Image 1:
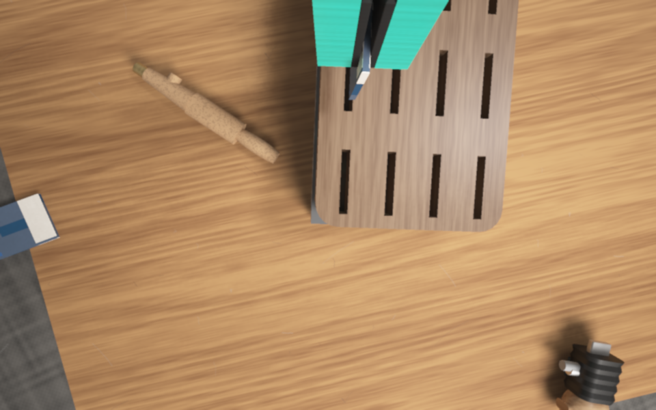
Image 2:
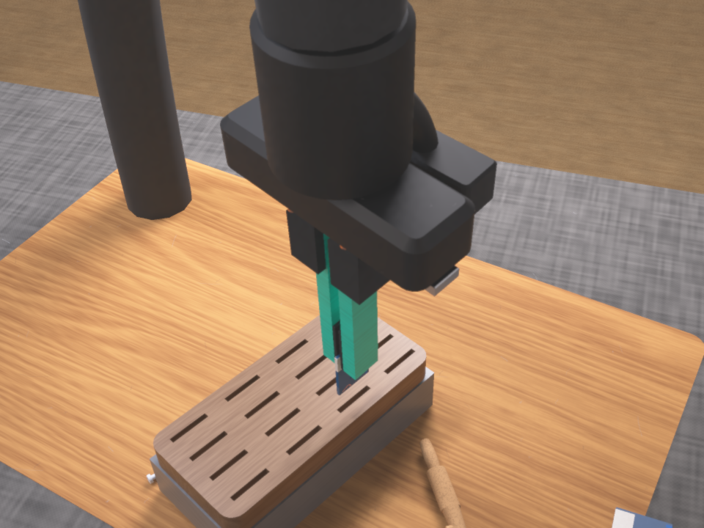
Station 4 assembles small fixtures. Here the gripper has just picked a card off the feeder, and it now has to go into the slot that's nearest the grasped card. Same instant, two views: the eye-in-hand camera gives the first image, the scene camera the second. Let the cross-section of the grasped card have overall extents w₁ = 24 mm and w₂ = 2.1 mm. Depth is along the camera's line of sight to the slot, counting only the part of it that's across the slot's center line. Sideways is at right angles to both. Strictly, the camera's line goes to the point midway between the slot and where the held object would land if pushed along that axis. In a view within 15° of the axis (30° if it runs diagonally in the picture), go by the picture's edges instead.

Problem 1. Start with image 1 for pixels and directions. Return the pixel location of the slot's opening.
(349, 77)
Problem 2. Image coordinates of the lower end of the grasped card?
(353, 64)
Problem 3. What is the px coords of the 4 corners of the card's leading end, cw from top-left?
(352, 28), (358, 28), (354, 100), (348, 99)
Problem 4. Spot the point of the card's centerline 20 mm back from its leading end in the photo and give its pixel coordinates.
(361, 42)
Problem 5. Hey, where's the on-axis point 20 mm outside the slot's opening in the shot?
(356, 61)
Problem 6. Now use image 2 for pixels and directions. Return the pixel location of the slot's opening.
(353, 398)
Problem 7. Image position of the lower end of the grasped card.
(353, 382)
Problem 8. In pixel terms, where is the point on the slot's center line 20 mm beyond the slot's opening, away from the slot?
(352, 377)
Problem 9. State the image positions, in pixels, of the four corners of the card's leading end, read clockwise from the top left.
(336, 394), (366, 370), (368, 372), (339, 396)
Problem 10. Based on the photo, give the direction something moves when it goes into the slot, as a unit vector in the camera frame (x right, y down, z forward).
[0.03, 0.73, 0.68]
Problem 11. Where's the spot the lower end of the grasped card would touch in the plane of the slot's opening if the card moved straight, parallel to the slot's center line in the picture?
(353, 399)
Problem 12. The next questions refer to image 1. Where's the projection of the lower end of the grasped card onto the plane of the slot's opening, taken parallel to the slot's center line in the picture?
(348, 76)
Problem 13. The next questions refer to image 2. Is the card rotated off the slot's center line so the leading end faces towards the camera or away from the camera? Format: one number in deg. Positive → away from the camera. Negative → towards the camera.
1
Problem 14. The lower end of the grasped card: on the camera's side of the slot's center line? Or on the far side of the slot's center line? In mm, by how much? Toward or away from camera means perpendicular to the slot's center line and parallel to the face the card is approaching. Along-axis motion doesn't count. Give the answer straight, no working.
0.6 mm to the camera's side
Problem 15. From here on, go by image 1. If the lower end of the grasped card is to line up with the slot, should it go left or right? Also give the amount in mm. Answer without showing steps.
0.5 mm right
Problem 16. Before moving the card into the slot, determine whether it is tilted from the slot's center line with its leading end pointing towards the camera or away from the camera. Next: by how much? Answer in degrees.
0°
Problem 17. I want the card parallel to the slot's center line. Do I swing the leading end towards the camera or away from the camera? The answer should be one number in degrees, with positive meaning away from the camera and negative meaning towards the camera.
0
